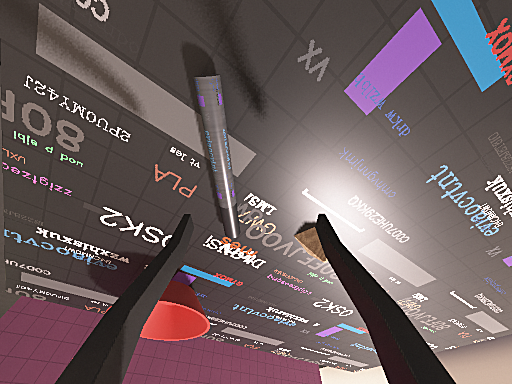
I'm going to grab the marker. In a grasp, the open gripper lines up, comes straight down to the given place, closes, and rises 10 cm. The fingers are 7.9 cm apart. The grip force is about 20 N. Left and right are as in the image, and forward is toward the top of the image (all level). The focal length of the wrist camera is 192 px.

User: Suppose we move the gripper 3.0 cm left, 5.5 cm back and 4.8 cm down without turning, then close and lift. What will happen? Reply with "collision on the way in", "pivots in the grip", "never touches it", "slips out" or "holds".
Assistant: holds

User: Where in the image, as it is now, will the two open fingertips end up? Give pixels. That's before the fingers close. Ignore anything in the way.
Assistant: (185, 226) and (264, 226)

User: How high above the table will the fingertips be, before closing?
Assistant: 0.9 cm

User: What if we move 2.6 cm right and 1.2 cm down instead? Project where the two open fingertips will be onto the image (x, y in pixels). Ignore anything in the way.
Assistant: (234, 208) and (349, 208)

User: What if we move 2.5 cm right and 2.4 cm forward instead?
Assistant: (228, 190) and (369, 189)

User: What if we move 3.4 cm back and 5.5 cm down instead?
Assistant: (214, 206) and (295, 205)

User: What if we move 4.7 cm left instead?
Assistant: (118, 221) and (243, 221)
